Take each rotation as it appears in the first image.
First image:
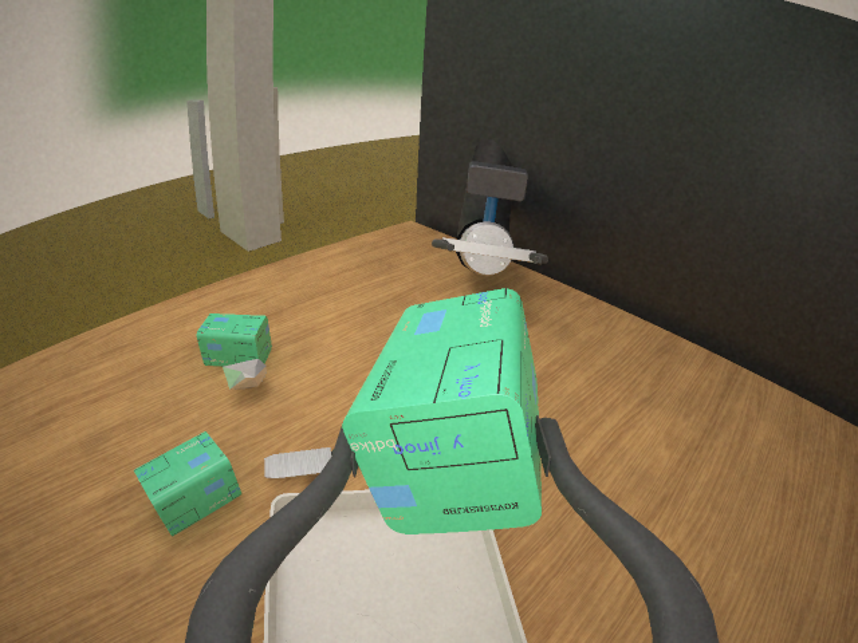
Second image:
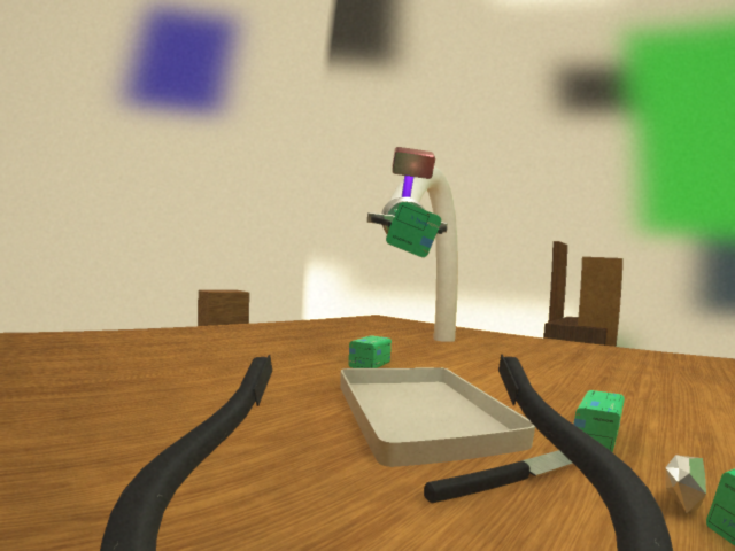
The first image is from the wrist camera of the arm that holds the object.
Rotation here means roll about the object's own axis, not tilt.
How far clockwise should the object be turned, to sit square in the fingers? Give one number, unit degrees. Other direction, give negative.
+14.2
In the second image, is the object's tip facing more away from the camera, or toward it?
Toward
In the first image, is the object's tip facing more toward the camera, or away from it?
Away
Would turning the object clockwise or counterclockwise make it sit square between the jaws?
Clockwise
